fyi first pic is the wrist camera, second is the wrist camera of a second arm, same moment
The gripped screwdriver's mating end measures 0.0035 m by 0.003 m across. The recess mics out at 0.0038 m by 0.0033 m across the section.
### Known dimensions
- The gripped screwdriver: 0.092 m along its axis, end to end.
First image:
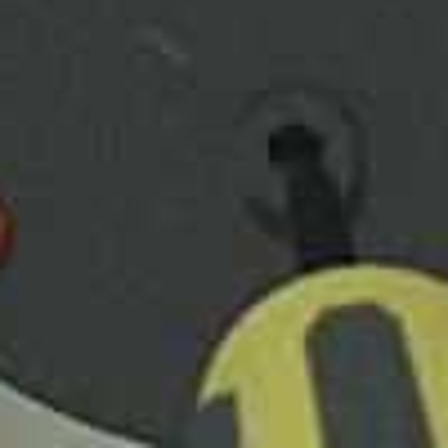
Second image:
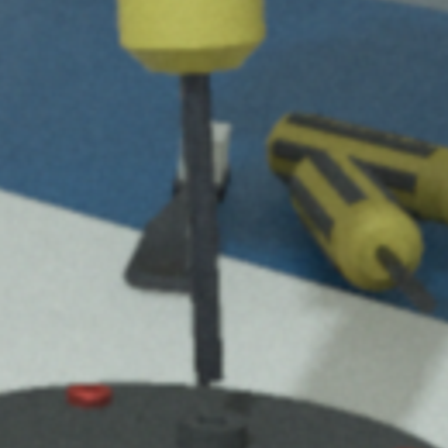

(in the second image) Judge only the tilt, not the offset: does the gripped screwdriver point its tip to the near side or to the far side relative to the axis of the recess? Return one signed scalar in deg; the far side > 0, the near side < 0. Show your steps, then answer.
If it were straight, the gripped screwdriver would be seen about 73° from end-on
It's seen about 76° from end-on
Its back end leans 76 - 73 = 3° to the far side, so its tip points to the near side
Answer: -3

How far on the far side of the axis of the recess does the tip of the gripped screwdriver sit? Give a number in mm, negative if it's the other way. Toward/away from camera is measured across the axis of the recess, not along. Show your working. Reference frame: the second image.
The second image: tip at (209, 382), recess at (213, 419)
The first image: tip at (311, 188), recess at (295, 153)
Let g be the gap along the axis, d the offset away from the second image's camera, and s the offset to the right in the second image
s ≈ -0.7 mm
In the second image it looks 4.0 mm out along the axis: 0.95 g + 0.31 d = 4.0
In the first image it looks 1.8 mm out along the axis: 0.29 g + 0.74 d + 0.6 s = 1.8
Solving: g = 3.7 mm, d = 1.5 mm
Answer: 1.5

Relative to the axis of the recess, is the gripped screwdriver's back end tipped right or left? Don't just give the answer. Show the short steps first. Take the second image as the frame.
Tip at (209, 382)
30 mm back along its center line: (196, 116)
If it were straight, that would be at (229, 118)
The difference has a component of 32.6 px left
At about 9.12 px/mm, that's 32.6 / 9.12 = 3.6 mm
Its back end leans asin(3.6 / 30) = 7° that way, so its tip points right
Answer: Left

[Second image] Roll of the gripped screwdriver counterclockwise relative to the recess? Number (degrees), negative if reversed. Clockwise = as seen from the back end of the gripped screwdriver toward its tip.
0
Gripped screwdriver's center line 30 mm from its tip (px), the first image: (349, 361)
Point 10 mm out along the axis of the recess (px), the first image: (283, 202)
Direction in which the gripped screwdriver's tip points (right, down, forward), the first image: [-0.11, -0.42, 0.90]
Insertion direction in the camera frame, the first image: [0.02, -0.42, 0.91]
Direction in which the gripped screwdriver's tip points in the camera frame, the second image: [0.05, 0.99, 0.13]
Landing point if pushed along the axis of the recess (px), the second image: (207, 414)
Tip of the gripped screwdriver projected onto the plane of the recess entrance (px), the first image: (315, 170)
